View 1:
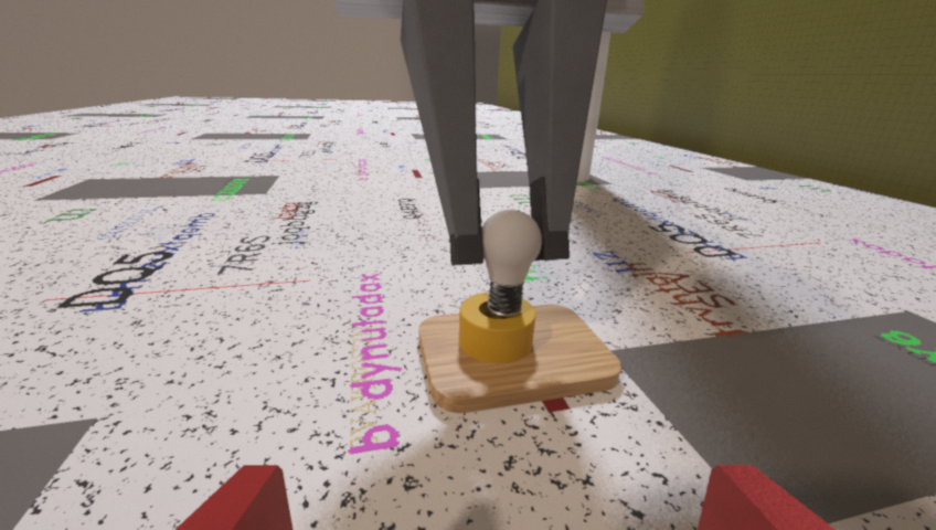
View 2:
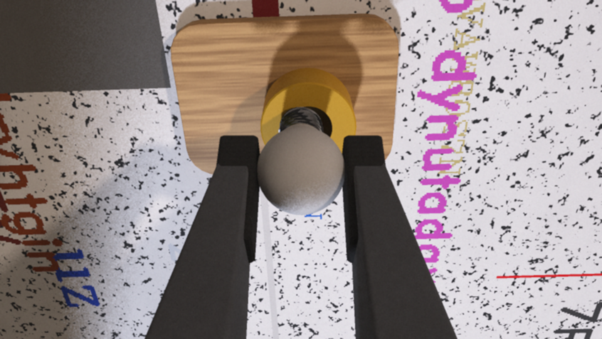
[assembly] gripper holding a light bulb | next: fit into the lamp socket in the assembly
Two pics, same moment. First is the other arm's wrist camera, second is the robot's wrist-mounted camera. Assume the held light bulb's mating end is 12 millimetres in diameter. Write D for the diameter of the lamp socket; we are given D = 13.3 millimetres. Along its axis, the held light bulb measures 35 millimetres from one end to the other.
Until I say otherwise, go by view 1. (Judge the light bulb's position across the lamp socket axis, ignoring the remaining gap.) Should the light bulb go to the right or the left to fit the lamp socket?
It should go to the left.
